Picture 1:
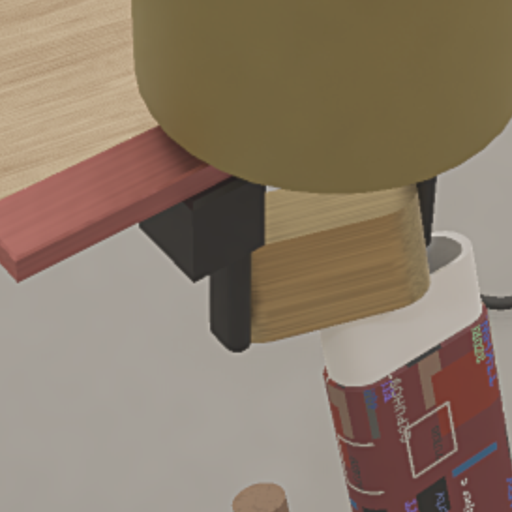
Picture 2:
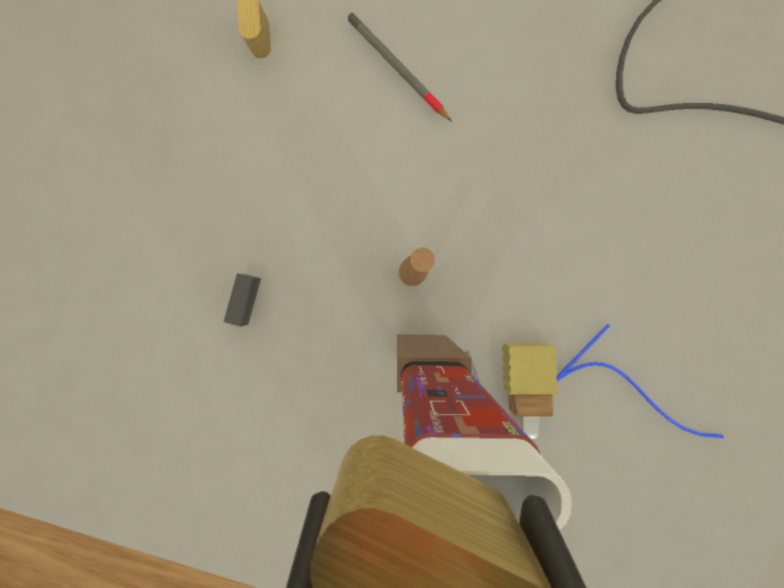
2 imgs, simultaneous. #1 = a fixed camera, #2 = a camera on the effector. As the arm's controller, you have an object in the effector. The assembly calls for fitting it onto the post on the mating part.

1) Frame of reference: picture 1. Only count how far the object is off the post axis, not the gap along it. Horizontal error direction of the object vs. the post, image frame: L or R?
L
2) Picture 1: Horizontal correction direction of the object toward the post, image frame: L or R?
R
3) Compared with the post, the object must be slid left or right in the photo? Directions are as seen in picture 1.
Right
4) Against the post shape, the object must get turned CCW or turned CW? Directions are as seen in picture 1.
CCW
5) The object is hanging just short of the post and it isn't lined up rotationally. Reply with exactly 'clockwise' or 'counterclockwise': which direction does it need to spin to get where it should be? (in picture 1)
counterclockwise
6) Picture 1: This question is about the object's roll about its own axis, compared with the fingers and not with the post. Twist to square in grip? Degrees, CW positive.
-26°
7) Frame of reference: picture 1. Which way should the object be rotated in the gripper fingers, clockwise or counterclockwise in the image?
Counterclockwise
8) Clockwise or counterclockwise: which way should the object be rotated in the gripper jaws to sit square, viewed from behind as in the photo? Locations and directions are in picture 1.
Counterclockwise
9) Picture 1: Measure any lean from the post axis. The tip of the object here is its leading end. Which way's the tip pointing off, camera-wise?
Away from the camera.
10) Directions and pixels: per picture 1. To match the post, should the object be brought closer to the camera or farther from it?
Farther
